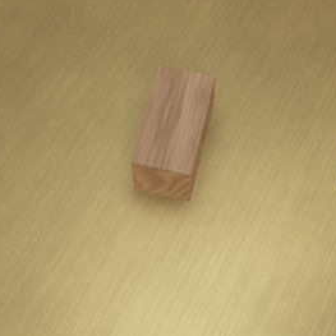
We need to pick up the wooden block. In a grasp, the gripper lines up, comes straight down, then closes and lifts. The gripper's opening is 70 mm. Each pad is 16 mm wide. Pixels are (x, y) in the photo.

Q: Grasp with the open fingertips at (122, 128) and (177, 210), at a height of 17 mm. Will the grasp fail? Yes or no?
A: Yes
